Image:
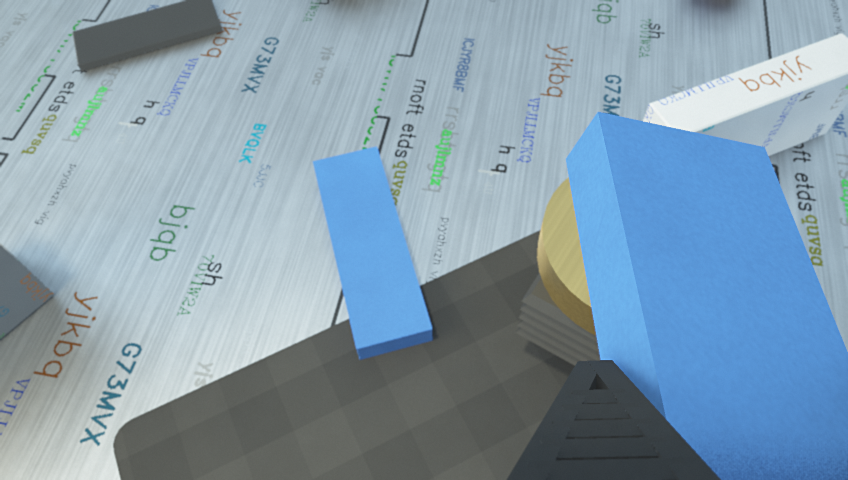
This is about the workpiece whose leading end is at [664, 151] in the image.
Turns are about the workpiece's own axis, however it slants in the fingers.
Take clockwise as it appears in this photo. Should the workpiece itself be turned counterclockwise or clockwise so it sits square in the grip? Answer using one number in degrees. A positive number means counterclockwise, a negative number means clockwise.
+18
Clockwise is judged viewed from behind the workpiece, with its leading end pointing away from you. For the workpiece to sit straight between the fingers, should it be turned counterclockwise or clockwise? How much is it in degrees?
counterclockwise, 18 degrees
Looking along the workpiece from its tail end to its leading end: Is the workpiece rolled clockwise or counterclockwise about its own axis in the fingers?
clockwise
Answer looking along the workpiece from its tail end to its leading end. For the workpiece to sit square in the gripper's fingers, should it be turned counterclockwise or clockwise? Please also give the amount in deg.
counterclockwise, 18 degrees
